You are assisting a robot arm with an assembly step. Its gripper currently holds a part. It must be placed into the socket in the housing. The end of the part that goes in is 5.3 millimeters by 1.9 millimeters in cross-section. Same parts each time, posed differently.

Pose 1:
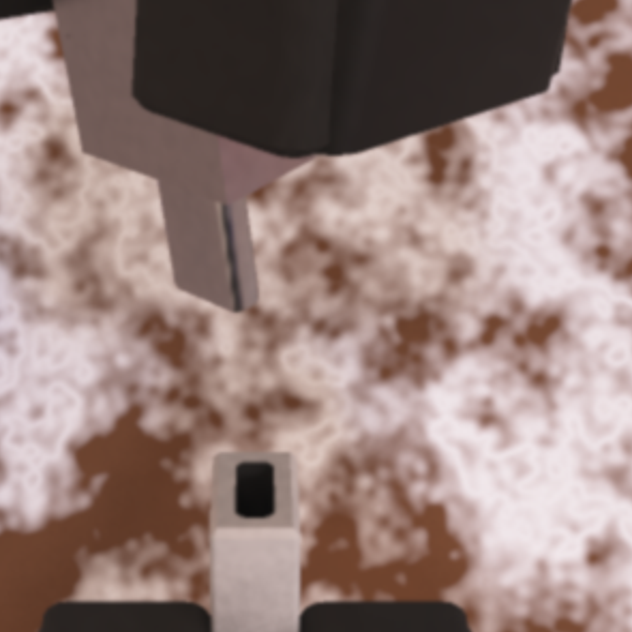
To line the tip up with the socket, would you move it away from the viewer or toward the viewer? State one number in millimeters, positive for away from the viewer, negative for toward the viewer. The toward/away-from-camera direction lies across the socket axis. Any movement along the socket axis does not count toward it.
-1

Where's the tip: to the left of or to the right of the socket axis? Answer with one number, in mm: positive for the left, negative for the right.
2

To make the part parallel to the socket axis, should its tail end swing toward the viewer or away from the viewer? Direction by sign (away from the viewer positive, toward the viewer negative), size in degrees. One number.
4
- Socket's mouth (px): [254, 488]

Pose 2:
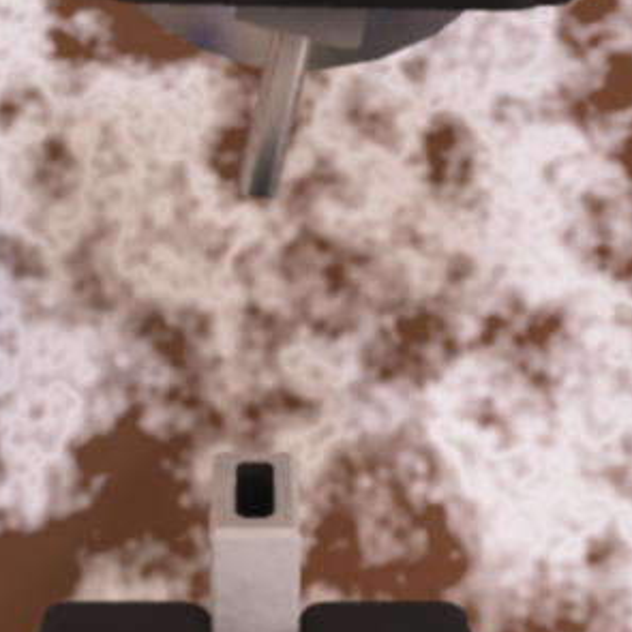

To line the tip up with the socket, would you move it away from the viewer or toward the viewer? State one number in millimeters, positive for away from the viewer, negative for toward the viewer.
0

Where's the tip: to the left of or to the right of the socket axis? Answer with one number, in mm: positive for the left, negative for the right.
0

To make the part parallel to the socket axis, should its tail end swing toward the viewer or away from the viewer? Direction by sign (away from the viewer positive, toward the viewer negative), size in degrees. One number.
-17
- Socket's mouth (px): [254, 488]
